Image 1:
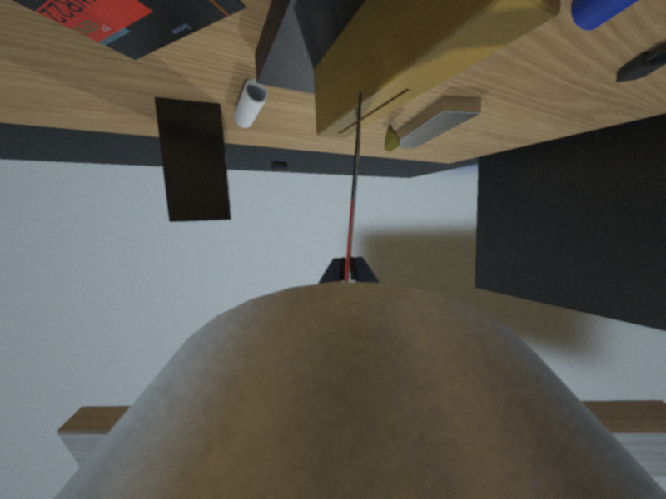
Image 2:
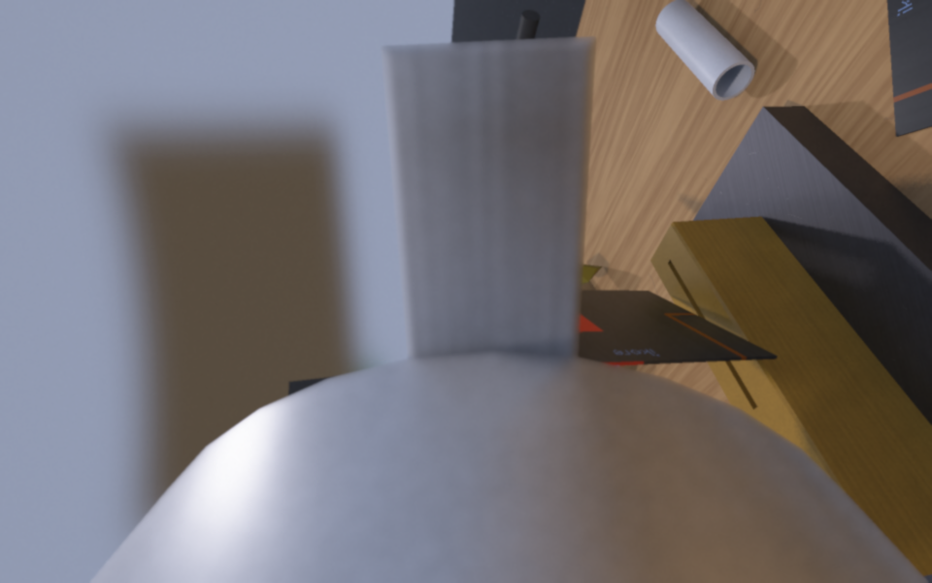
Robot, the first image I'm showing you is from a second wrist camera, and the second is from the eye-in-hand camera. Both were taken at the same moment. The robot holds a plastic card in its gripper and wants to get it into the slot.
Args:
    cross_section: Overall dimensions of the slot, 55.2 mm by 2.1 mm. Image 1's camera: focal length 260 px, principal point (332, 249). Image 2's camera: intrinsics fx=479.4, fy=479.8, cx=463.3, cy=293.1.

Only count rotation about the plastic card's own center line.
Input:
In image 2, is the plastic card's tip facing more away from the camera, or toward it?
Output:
away
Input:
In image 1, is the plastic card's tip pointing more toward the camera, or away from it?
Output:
away
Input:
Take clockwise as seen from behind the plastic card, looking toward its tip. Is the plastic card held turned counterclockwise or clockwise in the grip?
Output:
counterclockwise
